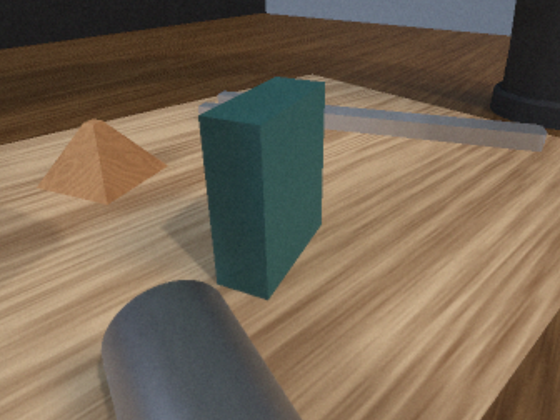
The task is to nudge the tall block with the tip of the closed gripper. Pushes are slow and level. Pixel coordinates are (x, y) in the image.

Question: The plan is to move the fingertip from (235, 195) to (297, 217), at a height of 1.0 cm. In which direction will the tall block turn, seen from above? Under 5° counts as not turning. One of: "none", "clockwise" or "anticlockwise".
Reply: clockwise
